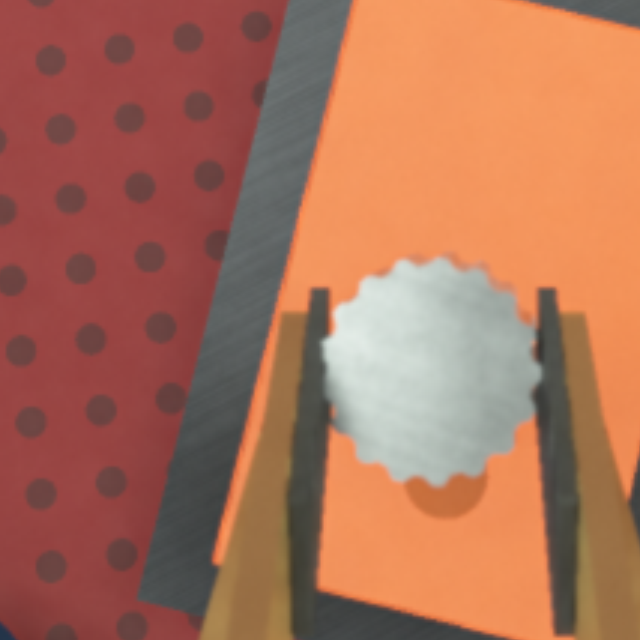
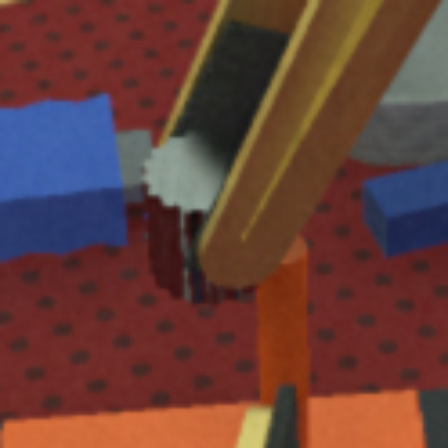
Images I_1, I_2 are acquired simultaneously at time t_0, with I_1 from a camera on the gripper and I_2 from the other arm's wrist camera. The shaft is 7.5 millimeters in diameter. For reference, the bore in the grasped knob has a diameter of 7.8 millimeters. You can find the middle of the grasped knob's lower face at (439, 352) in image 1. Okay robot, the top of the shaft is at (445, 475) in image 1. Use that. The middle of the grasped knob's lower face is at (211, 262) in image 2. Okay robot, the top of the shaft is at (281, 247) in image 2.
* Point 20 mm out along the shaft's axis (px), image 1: (447, 517)
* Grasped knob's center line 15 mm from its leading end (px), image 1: (431, 367)
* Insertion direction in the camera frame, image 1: [0.00, 0.12, 0.99]
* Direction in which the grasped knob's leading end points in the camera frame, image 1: [0.05, 0.14, 0.99]
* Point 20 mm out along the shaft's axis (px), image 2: (278, 139)
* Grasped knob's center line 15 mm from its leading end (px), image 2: (206, 184)
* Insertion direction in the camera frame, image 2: [-0.05, 0.83, 0.55]
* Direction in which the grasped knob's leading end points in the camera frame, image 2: [-0.05, 0.80, 0.59]
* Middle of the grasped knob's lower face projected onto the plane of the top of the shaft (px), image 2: (211, 265)
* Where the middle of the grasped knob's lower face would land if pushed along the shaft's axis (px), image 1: (439, 351)
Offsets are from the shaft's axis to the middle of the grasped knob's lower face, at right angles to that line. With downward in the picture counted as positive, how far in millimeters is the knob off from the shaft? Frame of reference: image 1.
-10.6 mm
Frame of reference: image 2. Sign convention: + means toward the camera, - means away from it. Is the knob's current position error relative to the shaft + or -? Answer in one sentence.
The error is +.
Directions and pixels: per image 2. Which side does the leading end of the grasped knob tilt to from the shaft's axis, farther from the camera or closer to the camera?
Farther
